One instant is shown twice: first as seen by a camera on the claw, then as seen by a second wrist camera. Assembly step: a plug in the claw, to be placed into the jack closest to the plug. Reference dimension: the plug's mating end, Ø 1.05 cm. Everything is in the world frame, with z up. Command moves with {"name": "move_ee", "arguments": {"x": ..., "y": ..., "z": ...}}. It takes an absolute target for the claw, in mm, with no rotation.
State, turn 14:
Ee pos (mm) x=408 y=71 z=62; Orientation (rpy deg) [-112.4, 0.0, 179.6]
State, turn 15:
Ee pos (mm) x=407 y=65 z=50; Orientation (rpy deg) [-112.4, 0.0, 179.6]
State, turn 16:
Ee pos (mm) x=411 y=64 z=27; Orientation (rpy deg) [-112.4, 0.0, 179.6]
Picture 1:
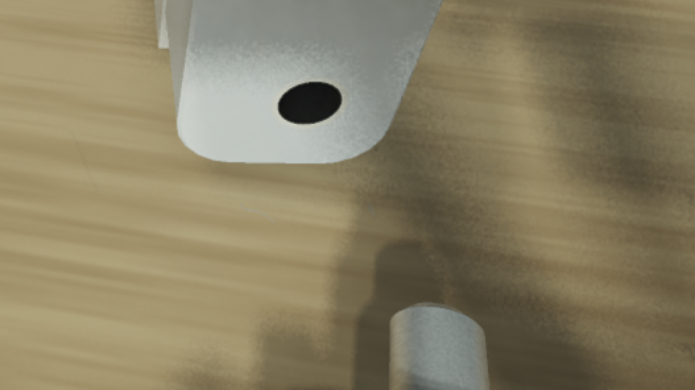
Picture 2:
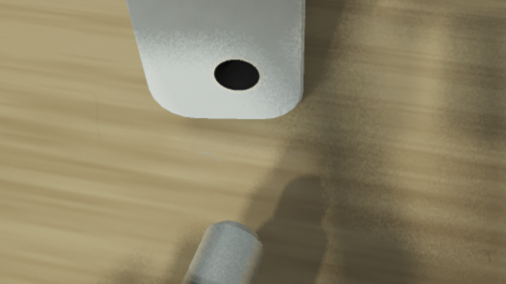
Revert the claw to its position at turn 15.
{"name": "move_ee", "arguments": {"x": 407, "y": 65, "z": 50}}
